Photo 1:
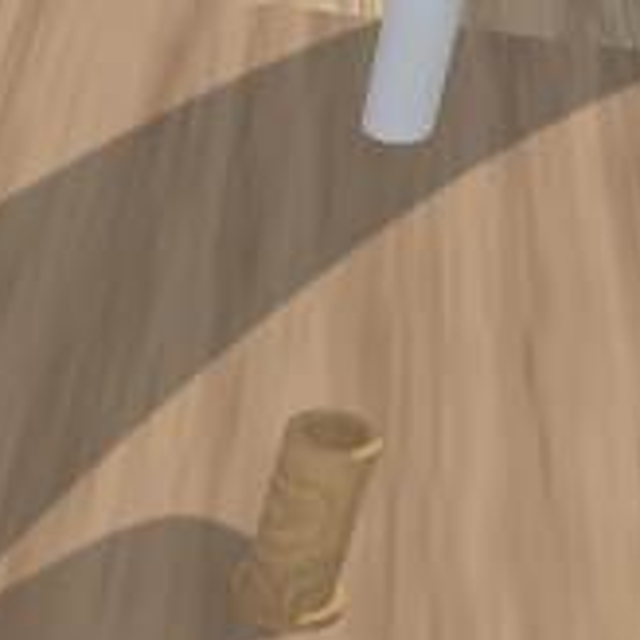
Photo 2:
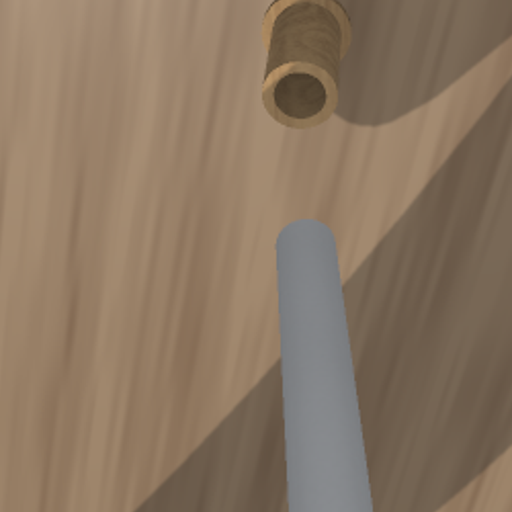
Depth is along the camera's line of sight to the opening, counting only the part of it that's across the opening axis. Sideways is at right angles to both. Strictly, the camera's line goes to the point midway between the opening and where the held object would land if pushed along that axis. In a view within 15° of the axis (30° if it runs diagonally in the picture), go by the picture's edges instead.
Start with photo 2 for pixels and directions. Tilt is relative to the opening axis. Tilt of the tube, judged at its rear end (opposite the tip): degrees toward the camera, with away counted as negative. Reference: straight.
6°

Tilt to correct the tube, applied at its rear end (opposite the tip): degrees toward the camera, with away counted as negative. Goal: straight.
-6°

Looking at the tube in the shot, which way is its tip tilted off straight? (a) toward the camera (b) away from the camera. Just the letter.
b

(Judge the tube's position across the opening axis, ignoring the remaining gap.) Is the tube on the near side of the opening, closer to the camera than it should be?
No

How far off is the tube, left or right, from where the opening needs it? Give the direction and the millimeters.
3.0 mm right

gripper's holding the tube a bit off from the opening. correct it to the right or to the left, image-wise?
to the left

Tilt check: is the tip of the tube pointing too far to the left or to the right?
left
